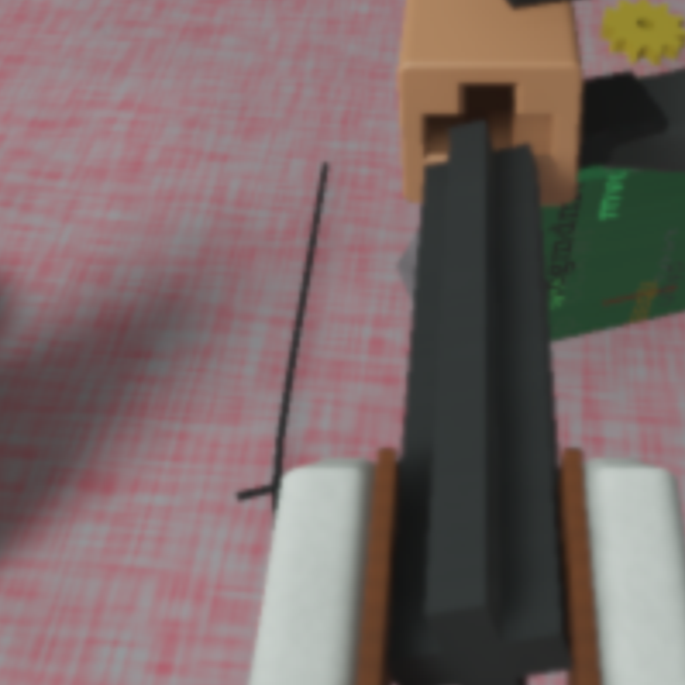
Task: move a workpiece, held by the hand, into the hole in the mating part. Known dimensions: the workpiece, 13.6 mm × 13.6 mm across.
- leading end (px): (481, 168)
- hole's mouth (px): (490, 138)
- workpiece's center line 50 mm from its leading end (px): (479, 528)
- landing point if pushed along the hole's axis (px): (481, 160)
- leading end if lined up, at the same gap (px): (490, 145)
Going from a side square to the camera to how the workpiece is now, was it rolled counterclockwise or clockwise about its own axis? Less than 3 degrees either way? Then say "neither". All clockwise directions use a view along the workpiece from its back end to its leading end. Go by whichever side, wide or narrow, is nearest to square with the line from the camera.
counterclockwise
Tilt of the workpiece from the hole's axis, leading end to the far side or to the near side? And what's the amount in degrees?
far side, 4 degrees
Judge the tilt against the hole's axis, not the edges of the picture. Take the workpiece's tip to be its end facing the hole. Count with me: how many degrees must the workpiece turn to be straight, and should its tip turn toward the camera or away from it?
4 degrees, toward the camera.
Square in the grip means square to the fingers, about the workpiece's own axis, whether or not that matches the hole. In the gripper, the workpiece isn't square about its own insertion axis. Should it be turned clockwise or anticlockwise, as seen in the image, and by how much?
clockwise, 15°
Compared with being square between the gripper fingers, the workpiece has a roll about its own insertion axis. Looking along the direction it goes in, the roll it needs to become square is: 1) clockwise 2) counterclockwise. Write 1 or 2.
1
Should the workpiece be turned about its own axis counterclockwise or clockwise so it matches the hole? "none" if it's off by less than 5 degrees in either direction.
clockwise
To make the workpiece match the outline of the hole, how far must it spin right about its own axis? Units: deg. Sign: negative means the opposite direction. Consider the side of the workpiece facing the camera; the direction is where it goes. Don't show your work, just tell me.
15
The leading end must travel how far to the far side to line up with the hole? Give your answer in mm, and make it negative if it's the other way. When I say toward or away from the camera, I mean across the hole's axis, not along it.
-3.6
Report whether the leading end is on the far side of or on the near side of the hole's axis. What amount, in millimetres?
far side, 3.6 mm
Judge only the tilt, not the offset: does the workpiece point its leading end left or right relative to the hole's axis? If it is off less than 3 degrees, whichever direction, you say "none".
none
